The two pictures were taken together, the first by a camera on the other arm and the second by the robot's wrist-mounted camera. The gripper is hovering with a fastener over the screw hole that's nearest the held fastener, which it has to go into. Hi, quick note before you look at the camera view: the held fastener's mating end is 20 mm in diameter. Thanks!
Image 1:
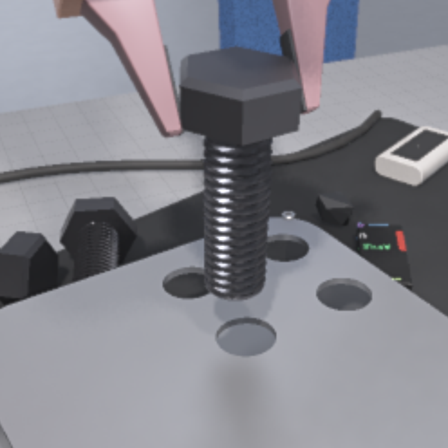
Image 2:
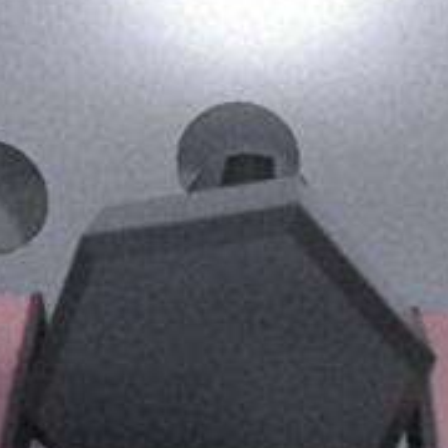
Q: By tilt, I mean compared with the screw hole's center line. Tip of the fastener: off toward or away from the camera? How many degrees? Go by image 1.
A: Away, 2°

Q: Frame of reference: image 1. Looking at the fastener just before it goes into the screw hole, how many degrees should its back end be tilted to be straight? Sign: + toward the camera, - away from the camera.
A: -2°

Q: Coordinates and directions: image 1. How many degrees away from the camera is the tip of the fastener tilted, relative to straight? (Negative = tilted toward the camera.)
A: 2°

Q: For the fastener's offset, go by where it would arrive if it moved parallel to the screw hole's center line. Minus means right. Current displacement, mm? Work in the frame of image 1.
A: 3.3 mm

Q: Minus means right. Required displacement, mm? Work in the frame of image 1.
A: -3.3 mm

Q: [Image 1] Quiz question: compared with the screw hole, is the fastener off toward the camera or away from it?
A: Away from it

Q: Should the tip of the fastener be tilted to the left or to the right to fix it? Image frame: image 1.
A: The tip should be tilted to the right.

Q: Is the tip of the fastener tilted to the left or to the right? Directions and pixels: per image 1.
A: The tip is tilted to the left.
